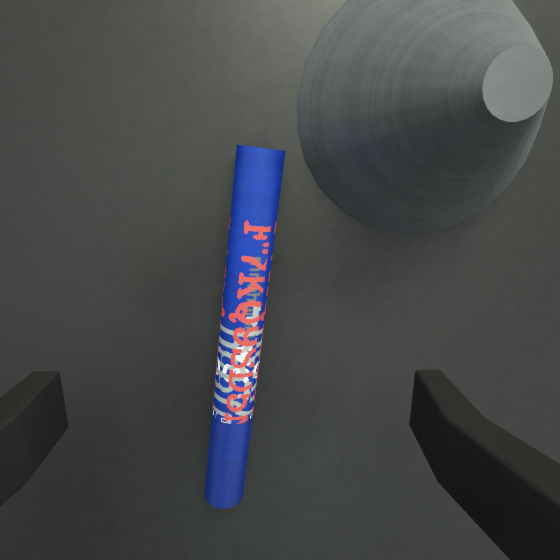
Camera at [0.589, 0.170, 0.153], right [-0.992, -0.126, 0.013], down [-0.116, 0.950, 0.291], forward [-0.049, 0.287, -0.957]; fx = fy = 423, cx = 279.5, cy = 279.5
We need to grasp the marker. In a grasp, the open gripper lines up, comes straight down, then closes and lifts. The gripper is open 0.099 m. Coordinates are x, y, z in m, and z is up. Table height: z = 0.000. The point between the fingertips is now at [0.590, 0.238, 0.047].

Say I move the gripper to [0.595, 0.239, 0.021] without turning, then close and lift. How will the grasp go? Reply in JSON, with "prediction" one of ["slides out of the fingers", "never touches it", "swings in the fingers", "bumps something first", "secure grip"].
{"prediction": "never touches it"}
